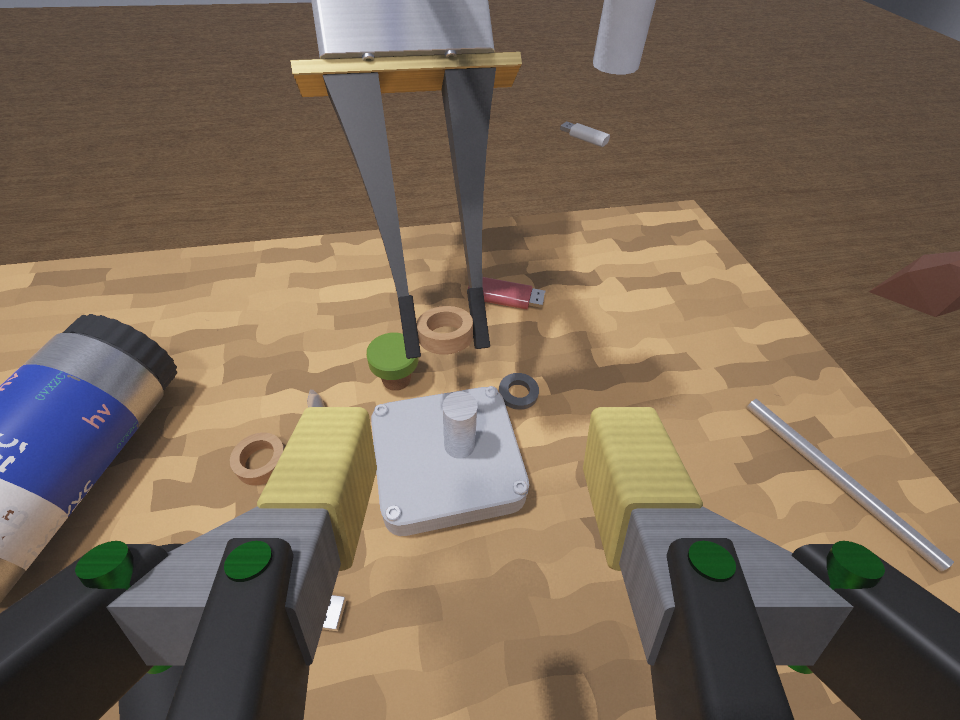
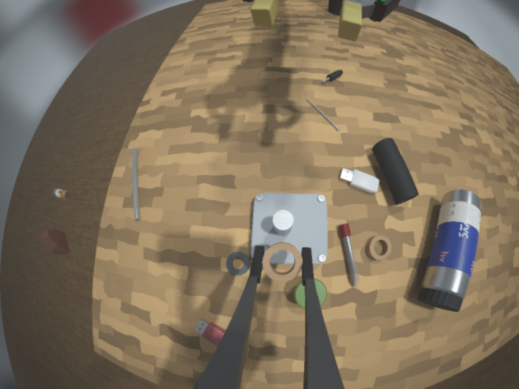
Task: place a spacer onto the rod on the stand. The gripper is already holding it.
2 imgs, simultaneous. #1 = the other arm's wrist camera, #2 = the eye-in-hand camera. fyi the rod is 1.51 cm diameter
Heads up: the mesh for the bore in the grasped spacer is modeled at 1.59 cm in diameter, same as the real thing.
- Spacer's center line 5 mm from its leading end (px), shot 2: (282, 261)
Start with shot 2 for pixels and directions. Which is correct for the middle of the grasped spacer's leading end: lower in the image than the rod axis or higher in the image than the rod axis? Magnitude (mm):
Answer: Lower, 29.9 mm
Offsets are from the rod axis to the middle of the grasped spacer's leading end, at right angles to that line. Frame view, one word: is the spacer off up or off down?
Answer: down
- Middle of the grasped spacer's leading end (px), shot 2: (282, 260)
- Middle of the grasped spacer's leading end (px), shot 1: (445, 337)
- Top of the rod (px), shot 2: (283, 219)
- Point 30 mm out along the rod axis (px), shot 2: (283, 209)
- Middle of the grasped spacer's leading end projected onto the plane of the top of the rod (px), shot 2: (282, 260)
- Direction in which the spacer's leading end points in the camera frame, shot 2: [0.10, 0.17, 0.98]
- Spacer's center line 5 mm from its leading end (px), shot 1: (445, 328)
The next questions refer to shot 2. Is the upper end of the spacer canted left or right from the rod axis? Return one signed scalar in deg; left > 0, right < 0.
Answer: -1
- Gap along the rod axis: 11.7 mm
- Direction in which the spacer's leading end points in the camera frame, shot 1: [0.02, 0.75, 0.66]
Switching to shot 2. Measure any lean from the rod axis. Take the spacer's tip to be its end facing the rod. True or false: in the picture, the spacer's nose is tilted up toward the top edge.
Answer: True
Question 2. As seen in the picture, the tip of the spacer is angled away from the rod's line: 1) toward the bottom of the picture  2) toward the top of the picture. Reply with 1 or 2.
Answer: 2
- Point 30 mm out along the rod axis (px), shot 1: (460, 361)
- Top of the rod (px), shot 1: (460, 405)
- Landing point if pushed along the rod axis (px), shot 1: (446, 353)
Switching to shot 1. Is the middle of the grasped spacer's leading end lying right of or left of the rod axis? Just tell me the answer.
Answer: Left
